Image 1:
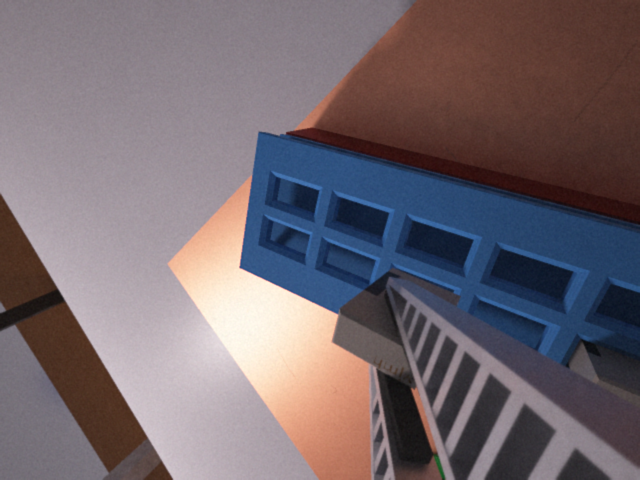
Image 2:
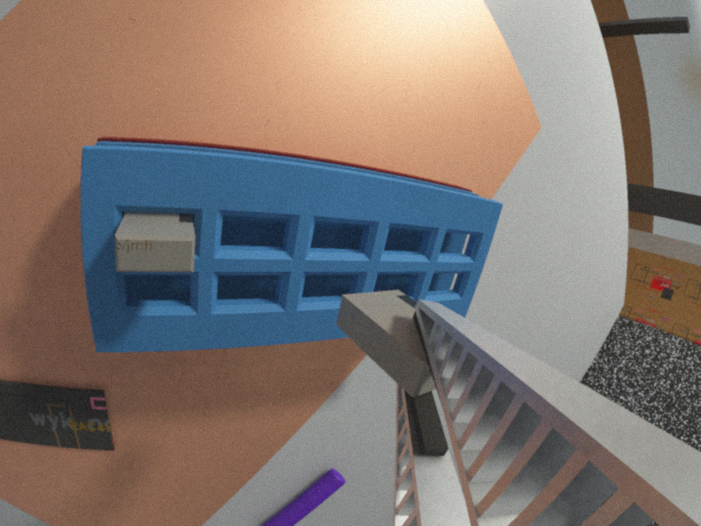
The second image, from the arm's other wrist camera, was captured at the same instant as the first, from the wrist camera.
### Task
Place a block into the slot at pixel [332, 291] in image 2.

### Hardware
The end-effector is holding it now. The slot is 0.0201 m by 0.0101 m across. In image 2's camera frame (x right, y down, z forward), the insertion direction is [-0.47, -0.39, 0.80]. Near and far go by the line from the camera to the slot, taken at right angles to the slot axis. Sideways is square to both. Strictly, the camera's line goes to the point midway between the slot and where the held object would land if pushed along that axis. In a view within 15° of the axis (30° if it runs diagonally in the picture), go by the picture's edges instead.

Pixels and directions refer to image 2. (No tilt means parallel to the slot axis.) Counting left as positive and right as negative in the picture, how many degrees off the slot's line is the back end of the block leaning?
-3.9°

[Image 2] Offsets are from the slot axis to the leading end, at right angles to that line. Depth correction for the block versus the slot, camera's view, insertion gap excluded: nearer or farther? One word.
farther

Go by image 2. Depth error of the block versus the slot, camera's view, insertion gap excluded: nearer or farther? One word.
nearer

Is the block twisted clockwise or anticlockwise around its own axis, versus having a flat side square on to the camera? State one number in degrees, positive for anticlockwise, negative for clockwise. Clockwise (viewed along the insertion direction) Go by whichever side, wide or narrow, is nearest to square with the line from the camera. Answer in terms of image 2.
34.5

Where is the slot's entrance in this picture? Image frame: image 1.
x=435, y=245

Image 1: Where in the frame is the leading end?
x=421, y=294

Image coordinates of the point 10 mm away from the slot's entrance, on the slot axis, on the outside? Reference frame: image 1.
x=429, y=252

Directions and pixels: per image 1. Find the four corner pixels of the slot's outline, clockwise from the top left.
x=410, y=220, x=473, y=240, x=462, y=270, x=401, y=248

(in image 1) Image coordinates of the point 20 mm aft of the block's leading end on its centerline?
x=394, y=325

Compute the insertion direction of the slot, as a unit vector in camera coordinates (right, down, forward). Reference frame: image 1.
[0.47, -0.20, 0.86]

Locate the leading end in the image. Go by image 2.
x=367, y=305

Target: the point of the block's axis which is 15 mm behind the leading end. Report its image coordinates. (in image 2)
x=402, y=333

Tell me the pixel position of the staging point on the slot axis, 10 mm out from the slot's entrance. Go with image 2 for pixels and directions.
x=346, y=305

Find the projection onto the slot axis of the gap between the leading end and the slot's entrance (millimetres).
23.7 mm

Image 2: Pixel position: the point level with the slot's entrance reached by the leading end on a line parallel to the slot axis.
x=329, y=269

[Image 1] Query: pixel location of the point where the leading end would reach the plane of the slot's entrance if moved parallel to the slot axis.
x=436, y=269

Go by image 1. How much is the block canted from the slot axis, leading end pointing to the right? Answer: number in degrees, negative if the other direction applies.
4.4
